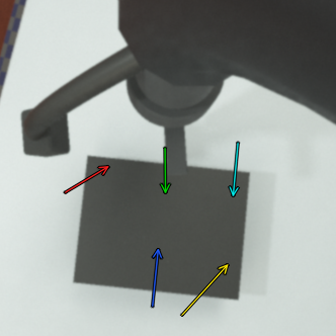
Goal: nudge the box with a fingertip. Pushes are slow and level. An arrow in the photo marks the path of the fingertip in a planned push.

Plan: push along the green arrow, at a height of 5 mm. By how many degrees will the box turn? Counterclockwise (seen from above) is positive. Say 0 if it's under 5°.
0
